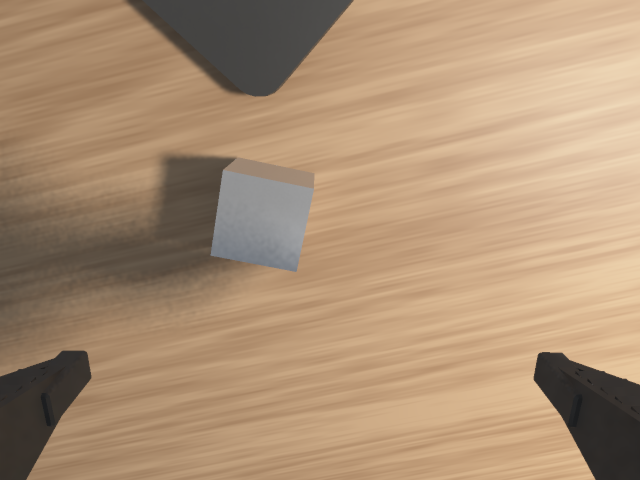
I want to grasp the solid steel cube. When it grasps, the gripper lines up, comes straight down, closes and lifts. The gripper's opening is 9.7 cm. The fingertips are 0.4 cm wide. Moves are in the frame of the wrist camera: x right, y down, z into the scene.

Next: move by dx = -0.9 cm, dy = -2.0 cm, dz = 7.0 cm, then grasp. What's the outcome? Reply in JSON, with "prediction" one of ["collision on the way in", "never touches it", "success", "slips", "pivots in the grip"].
{"prediction": "slips"}

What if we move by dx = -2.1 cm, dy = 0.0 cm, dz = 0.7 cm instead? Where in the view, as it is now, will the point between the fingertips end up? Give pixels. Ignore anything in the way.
[223, 357]

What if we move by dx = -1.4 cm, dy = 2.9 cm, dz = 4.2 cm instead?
[270, 420]

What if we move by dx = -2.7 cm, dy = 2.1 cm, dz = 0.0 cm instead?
[192, 460]

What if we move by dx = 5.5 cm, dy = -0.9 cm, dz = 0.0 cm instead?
[563, 321]

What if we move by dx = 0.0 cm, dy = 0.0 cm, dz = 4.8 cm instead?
[315, 323]

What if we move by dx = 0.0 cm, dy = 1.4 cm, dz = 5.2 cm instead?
[315, 364]

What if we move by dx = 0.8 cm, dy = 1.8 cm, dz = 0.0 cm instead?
[349, 447]
